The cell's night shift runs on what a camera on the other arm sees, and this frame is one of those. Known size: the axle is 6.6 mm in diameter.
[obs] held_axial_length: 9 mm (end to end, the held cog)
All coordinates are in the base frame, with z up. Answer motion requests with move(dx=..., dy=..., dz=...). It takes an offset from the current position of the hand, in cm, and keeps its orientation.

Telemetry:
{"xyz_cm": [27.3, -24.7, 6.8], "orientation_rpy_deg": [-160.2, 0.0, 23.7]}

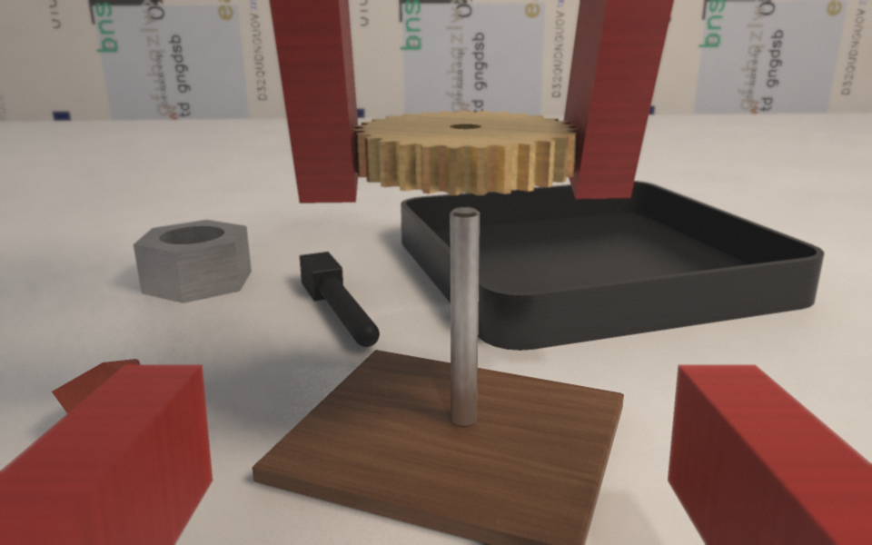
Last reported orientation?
[-160.2, 0.0, 23.7]
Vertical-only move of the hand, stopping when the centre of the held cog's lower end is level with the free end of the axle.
move(dx=0.0, dy=0.0, dz=-1.0)
